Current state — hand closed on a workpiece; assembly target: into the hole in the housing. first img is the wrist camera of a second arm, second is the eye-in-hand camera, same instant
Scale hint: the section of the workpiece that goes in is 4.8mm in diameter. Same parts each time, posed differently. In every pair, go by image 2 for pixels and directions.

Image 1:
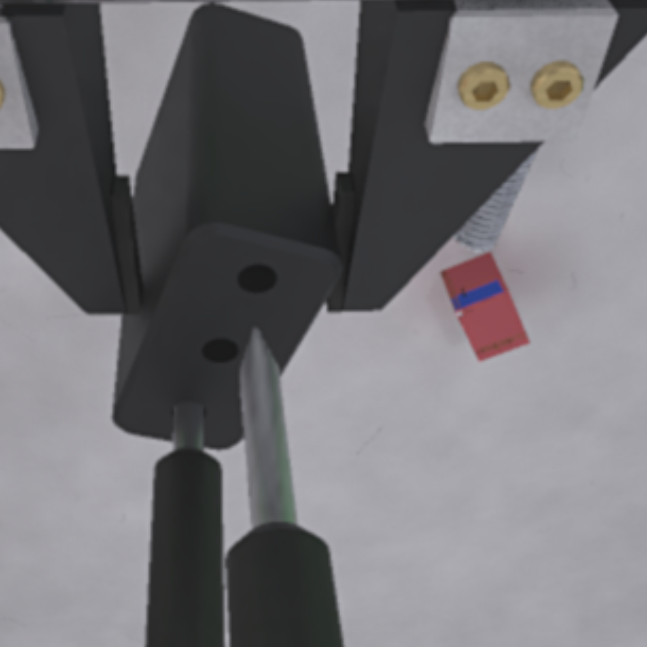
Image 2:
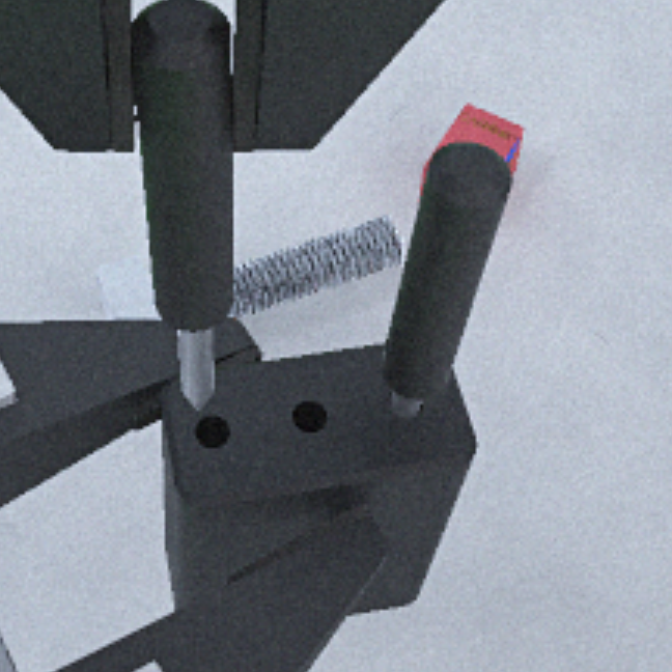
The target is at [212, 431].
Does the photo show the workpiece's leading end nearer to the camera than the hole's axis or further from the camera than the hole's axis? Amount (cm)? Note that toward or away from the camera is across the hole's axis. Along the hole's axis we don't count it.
Nearer, 0.2 cm
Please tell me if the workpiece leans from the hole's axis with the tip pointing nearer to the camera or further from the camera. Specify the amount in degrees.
Nearer, 1 deg
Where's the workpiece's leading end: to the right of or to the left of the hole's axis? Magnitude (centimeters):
Left, 0.2 cm
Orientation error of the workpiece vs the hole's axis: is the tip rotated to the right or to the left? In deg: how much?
Right, 2 deg
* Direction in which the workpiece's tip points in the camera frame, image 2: [0.03, 0.66, 0.75]
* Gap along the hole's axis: 1.2 cm

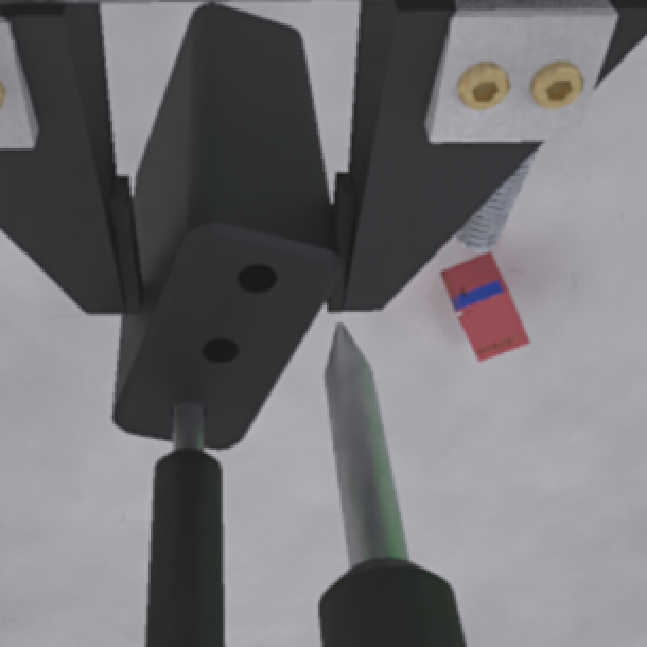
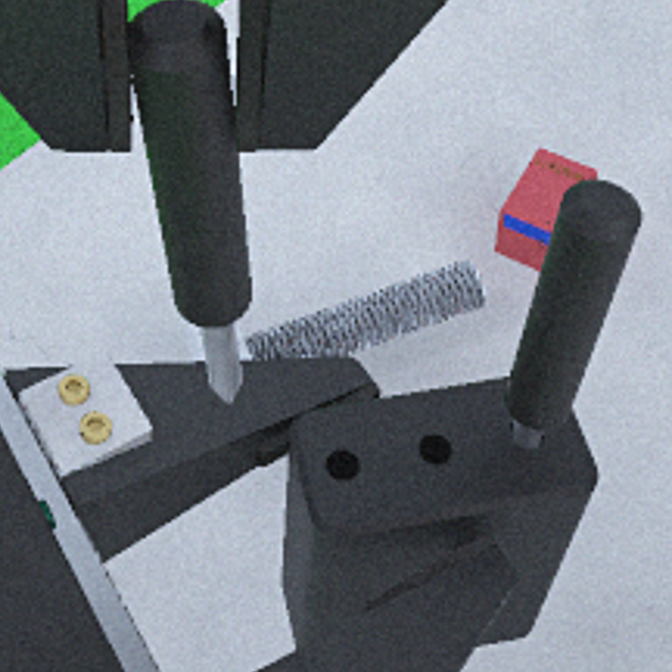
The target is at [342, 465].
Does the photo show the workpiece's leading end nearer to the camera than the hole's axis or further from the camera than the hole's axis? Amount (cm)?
Nearer, 0.4 cm
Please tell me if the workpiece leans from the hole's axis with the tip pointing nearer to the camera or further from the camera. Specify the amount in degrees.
Further, 3 deg
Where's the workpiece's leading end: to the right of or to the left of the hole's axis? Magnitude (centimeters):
Left, 1.8 cm
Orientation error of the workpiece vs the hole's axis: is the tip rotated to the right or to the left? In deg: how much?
Right, 3 deg
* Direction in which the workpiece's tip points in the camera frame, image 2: [0.09, 0.65, 0.75]
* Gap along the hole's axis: 2.5 cm

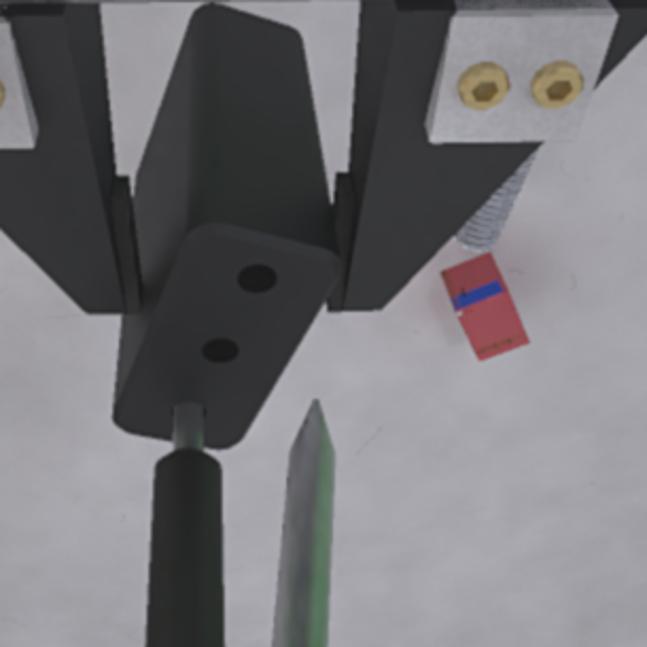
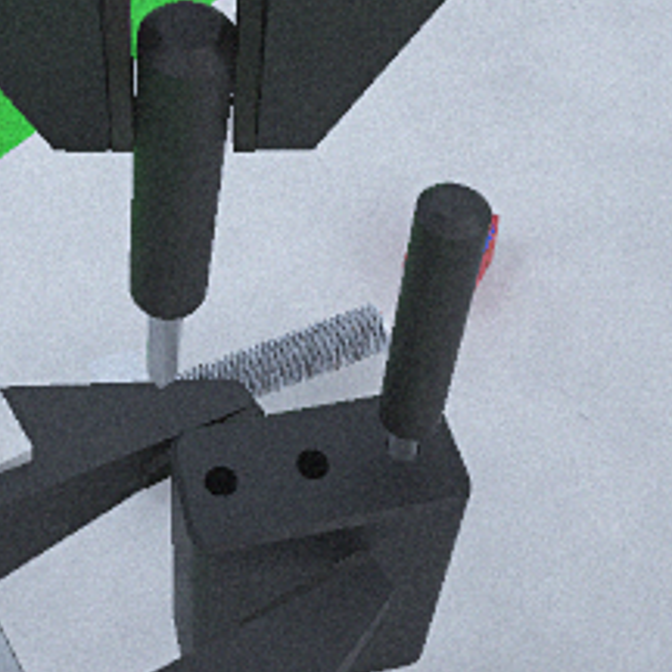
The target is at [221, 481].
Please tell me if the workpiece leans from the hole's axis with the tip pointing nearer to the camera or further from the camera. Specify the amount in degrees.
Further, 8 deg
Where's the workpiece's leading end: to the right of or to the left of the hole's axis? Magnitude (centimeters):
Left, 1.0 cm
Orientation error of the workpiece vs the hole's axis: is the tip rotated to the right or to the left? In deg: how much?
Left, 3 deg
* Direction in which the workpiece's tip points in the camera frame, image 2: [-0.05, 0.62, 0.78]
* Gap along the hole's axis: 2.8 cm

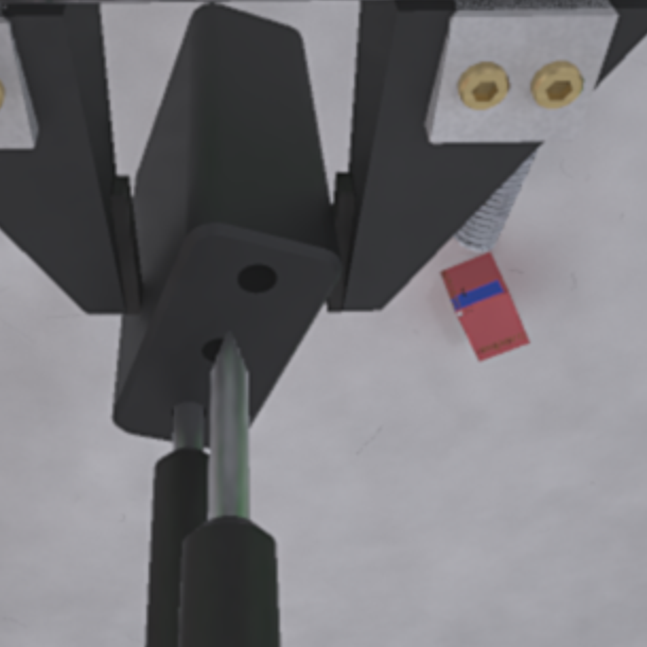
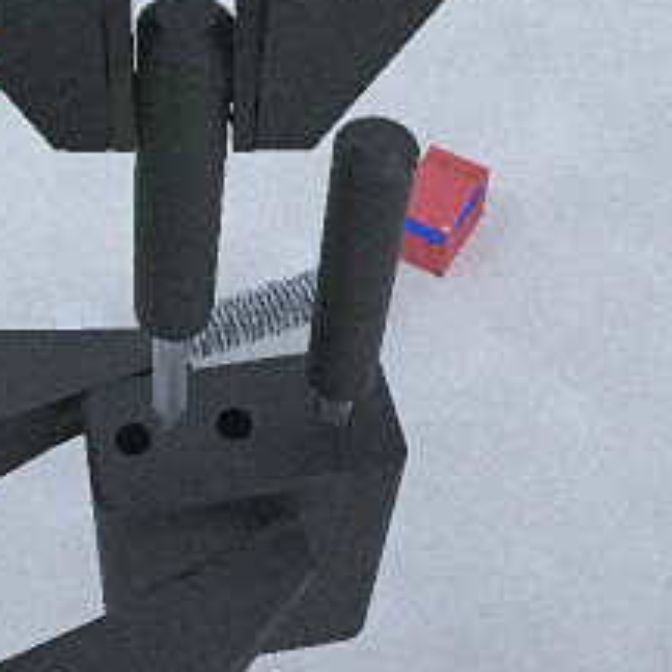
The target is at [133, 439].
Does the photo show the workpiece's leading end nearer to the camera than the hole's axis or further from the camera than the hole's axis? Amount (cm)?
Nearer, 0.2 cm
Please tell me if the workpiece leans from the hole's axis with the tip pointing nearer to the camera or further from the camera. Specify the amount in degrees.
0 deg
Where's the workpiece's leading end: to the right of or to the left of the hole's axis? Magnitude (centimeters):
Right, 0.5 cm
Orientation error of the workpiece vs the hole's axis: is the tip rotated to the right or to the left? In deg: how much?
Left, 2 deg
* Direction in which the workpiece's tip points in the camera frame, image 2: [-0.03, 0.70, 0.72]
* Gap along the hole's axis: 0.6 cm

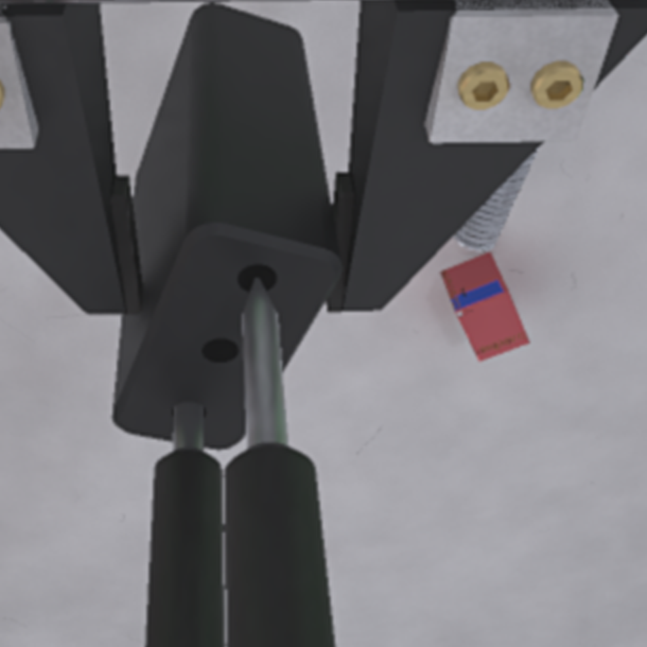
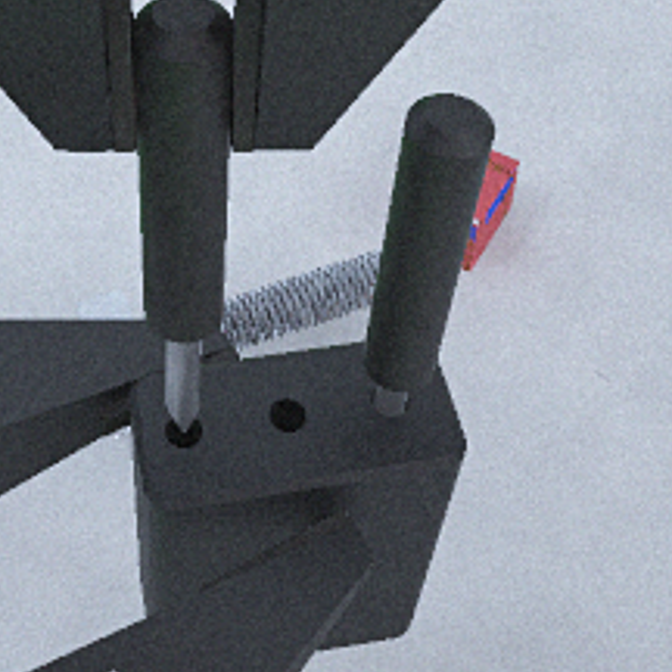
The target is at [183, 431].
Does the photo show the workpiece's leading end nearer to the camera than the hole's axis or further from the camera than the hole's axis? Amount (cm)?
0.0 cm
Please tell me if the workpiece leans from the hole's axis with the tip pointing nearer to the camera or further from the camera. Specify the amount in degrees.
0 deg
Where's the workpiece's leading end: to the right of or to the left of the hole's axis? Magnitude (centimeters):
0.0 cm
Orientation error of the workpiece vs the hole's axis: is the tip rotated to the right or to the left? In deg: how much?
0 deg
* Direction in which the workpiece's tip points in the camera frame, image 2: [0.00, 0.70, 0.71]
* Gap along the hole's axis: 0.0 cm

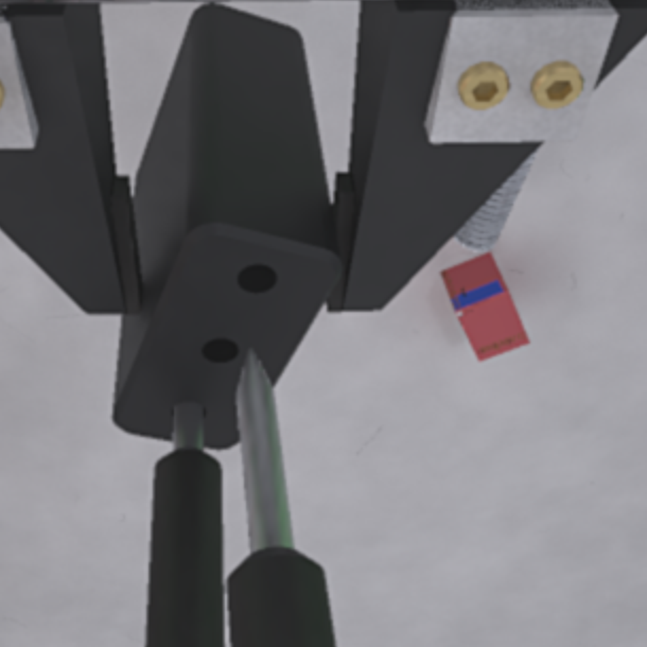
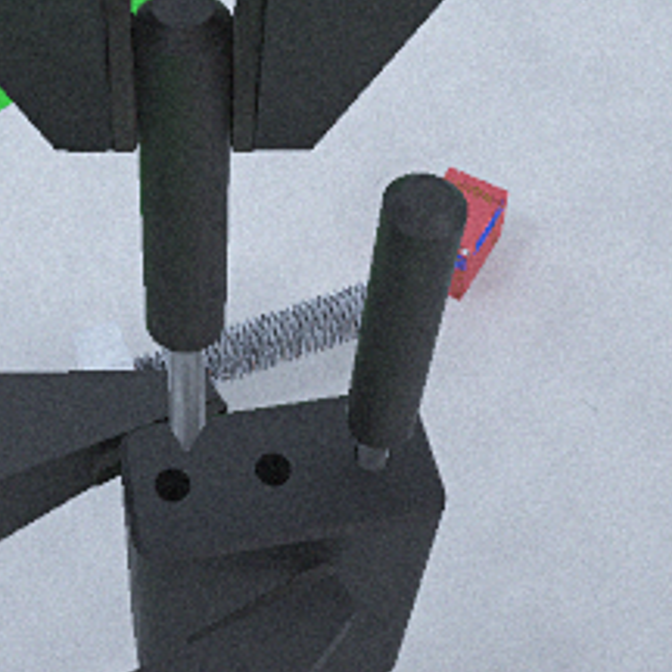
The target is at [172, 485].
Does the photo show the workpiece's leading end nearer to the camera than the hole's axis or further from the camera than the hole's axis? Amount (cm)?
0.0 cm
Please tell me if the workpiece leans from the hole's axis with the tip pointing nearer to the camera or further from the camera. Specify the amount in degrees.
Nearer, 3 deg
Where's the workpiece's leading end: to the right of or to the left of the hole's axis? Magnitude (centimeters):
Right, 0.2 cm
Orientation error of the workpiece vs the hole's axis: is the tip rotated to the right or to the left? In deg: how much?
0 deg
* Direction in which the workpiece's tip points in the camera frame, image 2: [0.01, 0.74, 0.68]
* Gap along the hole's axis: 1.1 cm
